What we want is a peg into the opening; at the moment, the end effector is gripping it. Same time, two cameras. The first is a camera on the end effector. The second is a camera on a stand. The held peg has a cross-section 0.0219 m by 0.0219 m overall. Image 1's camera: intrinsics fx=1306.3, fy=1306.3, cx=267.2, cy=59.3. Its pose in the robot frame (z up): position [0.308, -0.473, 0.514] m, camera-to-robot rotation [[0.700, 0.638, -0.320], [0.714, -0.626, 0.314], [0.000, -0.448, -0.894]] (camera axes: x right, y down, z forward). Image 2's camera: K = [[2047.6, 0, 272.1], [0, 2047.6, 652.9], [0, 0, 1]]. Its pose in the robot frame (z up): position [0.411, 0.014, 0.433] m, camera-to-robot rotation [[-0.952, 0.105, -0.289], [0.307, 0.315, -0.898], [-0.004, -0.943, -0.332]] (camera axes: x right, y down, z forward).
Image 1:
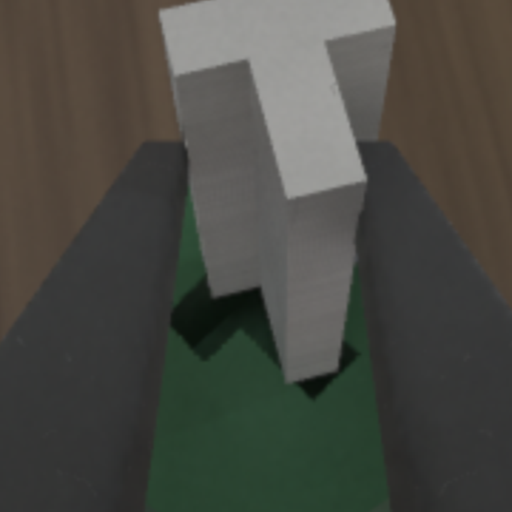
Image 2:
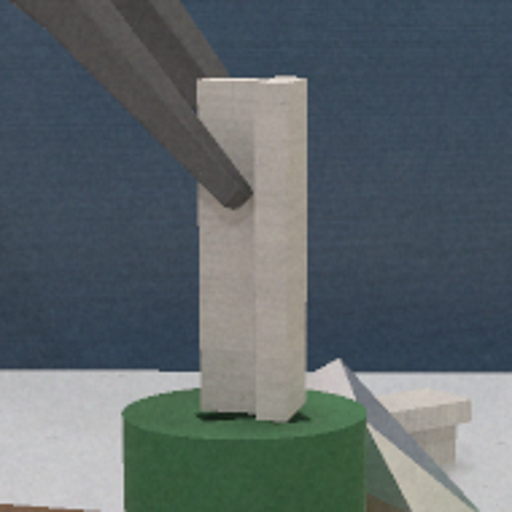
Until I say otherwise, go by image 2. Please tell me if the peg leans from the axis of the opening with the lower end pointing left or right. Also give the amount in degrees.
0°
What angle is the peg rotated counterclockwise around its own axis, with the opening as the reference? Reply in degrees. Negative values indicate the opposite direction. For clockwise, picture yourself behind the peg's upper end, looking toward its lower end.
-30
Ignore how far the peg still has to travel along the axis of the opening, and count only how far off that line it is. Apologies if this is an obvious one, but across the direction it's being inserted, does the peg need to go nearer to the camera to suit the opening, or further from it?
further
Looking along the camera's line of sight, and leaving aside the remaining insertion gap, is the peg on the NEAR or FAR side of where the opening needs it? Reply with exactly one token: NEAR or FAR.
NEAR
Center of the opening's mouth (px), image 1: (277, 318)
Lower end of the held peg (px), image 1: (292, 303)
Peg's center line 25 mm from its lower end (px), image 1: (293, 248)
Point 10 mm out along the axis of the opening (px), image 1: (277, 298)
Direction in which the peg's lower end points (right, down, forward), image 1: [0.01, 0.45, 0.89]
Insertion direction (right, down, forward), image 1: [0.00, 0.45, 0.89]
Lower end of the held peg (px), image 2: (250, 409)
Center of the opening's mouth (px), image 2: (247, 413)
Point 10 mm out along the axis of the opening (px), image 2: (247, 371)
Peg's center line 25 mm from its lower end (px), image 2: (250, 302)
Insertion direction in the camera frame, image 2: [0.00, 0.94, 0.33]
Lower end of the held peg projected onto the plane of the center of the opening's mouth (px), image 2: (250, 416)
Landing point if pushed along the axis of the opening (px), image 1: (291, 306)
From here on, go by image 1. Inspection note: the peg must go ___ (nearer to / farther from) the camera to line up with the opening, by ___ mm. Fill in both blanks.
Nearer to, 1.8 mm
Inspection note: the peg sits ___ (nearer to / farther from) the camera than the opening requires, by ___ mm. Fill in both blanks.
Farther from, 1.8 mm
